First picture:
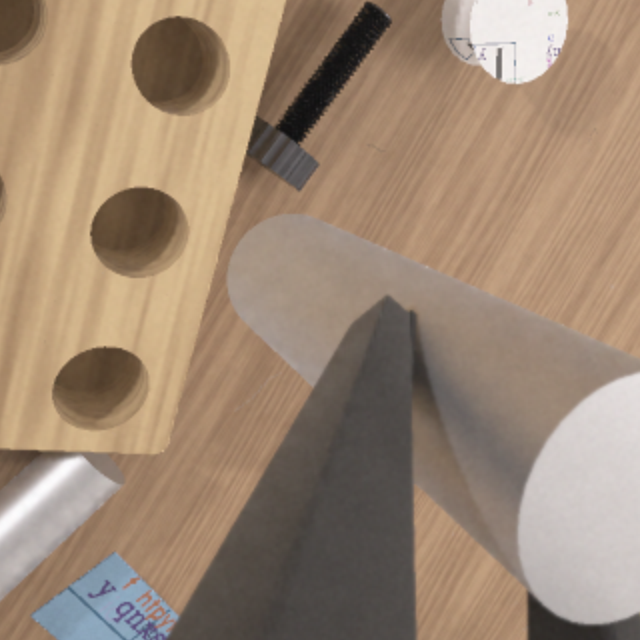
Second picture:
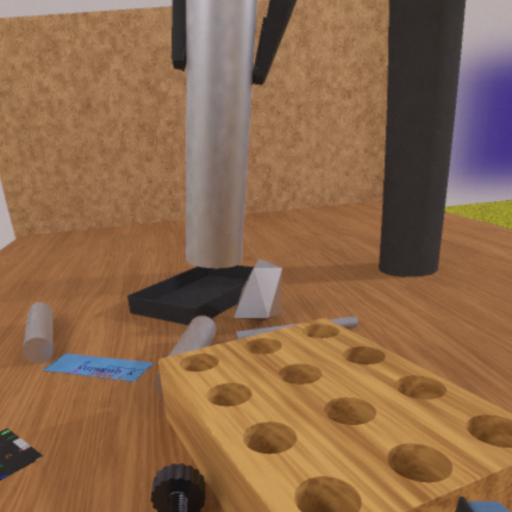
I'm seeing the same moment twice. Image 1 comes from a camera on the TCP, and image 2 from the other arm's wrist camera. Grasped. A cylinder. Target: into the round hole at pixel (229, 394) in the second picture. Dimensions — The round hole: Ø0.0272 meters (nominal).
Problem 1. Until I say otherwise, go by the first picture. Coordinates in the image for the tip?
(290, 276)
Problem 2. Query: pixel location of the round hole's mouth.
(140, 233)
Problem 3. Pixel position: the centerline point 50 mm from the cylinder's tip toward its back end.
(385, 338)
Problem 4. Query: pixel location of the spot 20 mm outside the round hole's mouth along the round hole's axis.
(157, 252)
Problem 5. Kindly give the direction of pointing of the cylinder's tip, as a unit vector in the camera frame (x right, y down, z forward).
[-0.47, -0.20, 0.86]
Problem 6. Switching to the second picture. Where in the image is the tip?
(213, 259)
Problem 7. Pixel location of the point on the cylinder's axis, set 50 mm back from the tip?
(217, 146)
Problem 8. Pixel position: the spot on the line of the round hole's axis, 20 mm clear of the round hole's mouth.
(226, 363)
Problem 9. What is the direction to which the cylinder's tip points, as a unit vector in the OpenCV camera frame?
[-0.03, 0.89, 0.46]
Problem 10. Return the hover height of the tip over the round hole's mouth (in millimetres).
85.7 mm
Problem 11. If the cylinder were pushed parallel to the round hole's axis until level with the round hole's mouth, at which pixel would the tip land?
(226, 411)
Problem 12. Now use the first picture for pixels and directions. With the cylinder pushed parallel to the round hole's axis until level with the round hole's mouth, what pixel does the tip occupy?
(185, 187)
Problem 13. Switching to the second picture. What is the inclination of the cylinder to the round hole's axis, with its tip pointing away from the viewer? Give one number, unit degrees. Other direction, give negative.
3
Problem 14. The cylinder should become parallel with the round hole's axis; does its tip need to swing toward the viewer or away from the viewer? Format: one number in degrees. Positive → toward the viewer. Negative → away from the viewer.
3
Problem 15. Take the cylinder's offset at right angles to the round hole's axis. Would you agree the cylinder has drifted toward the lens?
Yes
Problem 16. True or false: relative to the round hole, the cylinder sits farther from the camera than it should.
False
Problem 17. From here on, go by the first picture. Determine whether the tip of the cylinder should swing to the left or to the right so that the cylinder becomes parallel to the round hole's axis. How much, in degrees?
left, 2°
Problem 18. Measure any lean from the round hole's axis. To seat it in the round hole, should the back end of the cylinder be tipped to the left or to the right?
right
